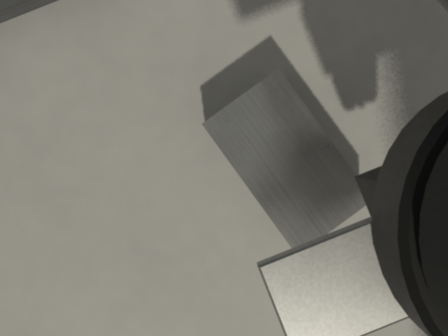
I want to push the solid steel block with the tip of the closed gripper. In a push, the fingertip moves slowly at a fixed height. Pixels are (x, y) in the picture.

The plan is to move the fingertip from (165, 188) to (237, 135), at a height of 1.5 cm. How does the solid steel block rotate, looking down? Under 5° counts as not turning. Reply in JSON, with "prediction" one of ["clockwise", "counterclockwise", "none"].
{"prediction": "clockwise"}

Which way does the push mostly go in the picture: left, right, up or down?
right
